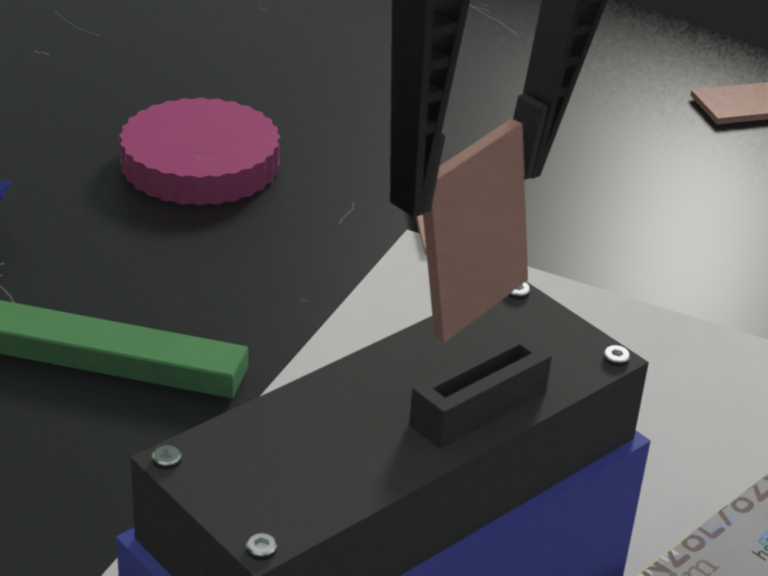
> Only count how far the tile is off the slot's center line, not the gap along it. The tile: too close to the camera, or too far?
Too close
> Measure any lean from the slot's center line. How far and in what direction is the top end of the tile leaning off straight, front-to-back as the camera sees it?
7° toward the camera
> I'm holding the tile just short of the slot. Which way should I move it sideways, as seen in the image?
Right.
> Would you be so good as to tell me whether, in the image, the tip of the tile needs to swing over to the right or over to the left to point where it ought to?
It needs to swing 8° over to the left.
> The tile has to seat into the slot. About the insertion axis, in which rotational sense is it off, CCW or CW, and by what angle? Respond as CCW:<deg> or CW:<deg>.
CCW:3
